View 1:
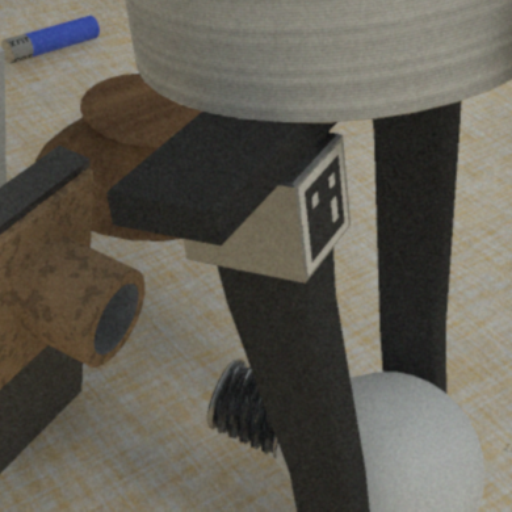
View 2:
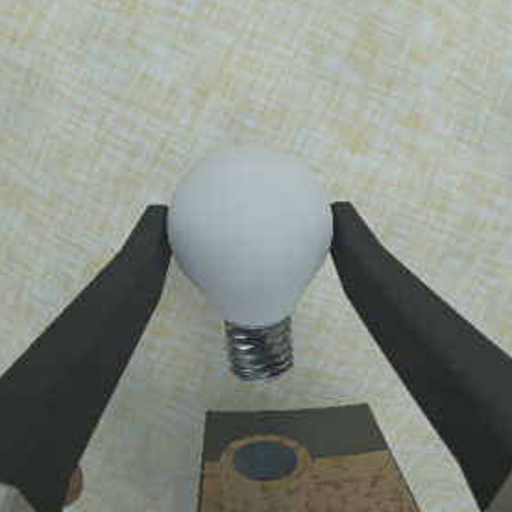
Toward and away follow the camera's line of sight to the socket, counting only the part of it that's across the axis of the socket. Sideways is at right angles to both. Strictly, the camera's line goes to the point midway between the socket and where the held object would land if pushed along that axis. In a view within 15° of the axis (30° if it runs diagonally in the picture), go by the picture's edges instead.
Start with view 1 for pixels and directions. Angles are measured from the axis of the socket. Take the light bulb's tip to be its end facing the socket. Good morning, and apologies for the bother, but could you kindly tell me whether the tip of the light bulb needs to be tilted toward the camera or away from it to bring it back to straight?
Away
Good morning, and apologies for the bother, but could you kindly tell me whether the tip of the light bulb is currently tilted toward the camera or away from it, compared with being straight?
Toward
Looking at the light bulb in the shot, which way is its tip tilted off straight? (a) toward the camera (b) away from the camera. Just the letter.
a
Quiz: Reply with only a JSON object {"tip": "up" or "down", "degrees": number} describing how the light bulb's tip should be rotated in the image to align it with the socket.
{"tip": "up", "degrees": 3}
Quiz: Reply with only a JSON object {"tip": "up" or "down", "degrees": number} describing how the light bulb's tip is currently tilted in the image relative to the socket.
{"tip": "down", "degrees": 3}
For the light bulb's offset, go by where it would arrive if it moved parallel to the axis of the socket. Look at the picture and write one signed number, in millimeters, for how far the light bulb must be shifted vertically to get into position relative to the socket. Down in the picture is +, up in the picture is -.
-3.9 mm
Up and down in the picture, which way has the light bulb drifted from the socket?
Down
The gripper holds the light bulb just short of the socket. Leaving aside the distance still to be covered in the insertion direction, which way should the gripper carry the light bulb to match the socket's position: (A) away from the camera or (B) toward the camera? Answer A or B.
B
